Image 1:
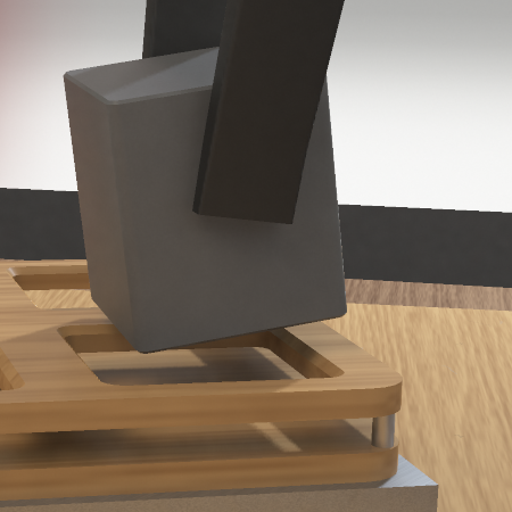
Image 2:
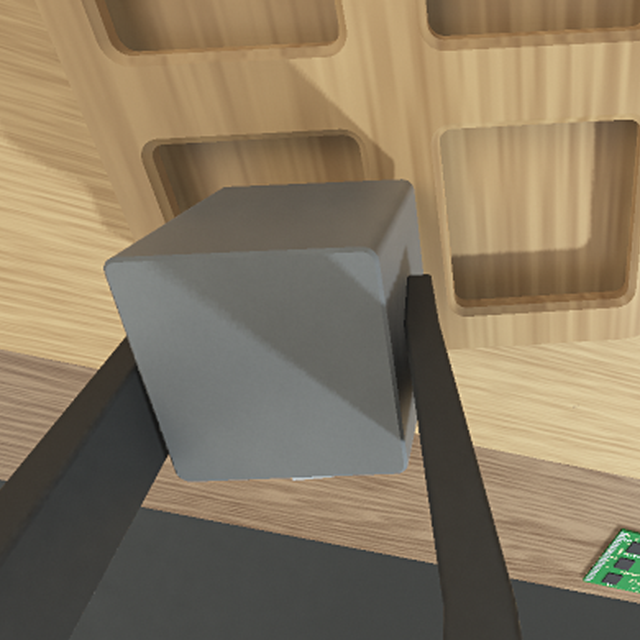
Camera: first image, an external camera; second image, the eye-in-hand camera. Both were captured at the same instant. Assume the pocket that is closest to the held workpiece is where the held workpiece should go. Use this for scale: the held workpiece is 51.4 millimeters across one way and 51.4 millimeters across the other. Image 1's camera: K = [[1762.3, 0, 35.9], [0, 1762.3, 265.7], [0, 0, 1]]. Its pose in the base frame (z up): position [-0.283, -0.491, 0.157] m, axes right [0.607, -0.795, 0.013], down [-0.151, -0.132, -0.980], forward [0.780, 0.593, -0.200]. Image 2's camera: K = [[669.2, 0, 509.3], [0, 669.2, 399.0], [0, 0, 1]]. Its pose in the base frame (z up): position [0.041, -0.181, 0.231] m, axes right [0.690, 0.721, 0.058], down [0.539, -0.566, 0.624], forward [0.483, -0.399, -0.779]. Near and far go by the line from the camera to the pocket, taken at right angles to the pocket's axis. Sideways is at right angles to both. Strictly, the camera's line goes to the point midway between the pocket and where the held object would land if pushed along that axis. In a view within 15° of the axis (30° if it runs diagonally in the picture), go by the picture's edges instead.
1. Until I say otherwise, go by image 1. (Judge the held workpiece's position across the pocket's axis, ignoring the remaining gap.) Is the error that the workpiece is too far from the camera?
Yes
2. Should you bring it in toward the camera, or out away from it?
In toward the camera
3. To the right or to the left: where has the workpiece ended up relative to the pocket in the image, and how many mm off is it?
To the right, 4.4 mm
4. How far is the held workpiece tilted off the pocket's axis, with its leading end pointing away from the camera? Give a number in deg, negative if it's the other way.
4.8
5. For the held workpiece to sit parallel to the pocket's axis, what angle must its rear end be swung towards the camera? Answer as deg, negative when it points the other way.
-4.8
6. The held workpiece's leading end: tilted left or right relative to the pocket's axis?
right
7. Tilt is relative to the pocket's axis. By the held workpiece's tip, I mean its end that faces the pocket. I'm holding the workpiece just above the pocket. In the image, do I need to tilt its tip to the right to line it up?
No
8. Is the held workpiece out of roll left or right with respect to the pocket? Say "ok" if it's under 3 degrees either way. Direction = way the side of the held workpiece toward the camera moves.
ok
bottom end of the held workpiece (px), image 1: [214, 307]
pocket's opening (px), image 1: [194, 350]
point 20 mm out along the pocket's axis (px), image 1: [196, 267]
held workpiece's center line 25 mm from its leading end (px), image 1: [203, 208]
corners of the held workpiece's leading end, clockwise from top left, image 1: [93, 299], [278, 265], [347, 316], [141, 354]
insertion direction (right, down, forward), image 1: [-0.01, 0.98, 0.20]
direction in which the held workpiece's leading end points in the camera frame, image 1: [0.13, 0.96, 0.27]
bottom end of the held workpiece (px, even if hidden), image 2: [331, 277]
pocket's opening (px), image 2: [277, 239]
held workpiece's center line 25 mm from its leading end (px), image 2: [309, 311]
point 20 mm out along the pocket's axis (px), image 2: [260, 274]
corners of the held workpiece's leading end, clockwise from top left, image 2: [219, 189], [410, 181], [429, 354], [262, 360]
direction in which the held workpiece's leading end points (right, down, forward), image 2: [-0.01, -0.50, 0.87]
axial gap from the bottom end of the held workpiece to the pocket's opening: 6.9 mm
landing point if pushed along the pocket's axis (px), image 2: [335, 265]
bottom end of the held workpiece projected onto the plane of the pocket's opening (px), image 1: [213, 334]
